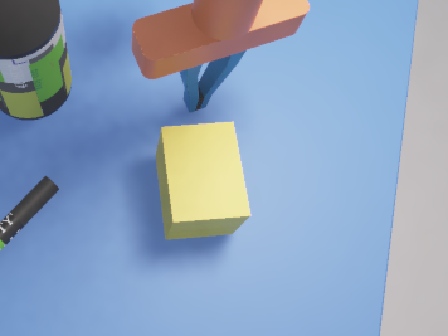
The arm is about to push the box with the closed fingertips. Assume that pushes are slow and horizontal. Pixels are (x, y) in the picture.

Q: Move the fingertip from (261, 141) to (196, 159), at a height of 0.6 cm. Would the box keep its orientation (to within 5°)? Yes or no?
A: No
